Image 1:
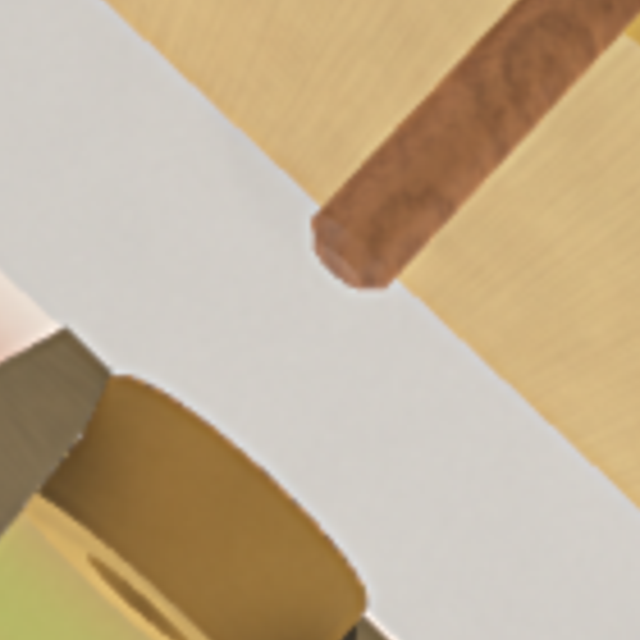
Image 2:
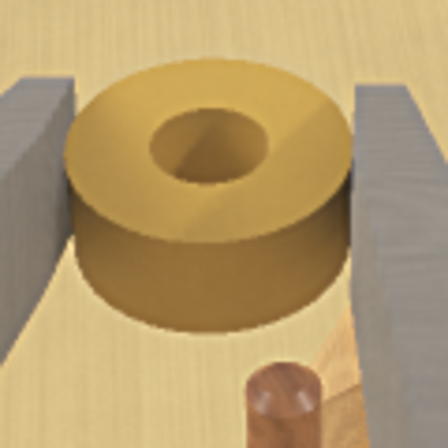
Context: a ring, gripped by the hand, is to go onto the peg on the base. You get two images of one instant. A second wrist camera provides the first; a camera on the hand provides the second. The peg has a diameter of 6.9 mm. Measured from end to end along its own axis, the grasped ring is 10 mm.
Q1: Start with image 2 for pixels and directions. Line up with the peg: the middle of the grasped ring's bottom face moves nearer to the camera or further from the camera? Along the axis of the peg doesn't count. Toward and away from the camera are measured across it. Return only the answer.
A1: nearer
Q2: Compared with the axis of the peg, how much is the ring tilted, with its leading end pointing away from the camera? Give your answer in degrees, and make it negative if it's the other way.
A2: 0
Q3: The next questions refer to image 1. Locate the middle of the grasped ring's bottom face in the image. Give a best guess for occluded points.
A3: (241, 492)
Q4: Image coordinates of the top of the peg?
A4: (337, 266)
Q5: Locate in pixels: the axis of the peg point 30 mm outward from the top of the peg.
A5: (31, 595)
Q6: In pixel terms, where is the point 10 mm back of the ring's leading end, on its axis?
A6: (140, 602)
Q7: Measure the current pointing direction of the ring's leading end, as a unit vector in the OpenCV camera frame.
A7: [0.65, -0.73, 0.19]
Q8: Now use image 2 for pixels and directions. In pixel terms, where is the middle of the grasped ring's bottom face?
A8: (213, 238)
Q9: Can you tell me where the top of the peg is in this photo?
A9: (283, 379)
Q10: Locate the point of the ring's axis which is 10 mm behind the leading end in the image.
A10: (209, 146)
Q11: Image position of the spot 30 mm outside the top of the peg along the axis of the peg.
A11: (280, 114)
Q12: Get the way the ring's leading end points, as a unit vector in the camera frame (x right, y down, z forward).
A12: [-0.03, 0.75, 0.66]
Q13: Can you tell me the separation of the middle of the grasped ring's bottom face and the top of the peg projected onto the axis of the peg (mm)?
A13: 15.3
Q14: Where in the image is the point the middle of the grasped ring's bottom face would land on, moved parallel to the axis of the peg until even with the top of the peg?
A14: (219, 364)
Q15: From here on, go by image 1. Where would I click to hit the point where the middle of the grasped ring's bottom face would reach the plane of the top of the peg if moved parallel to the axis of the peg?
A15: (390, 330)
